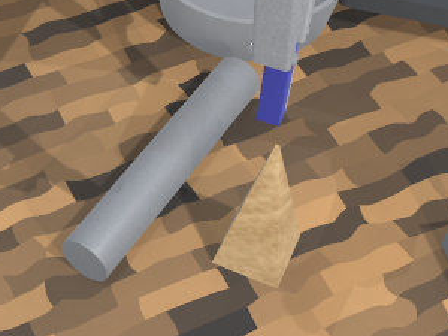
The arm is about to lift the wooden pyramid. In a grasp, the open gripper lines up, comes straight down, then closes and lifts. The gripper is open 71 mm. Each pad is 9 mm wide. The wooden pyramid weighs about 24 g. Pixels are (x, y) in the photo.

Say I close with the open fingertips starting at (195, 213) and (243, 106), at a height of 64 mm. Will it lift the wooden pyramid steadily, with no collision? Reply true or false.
false
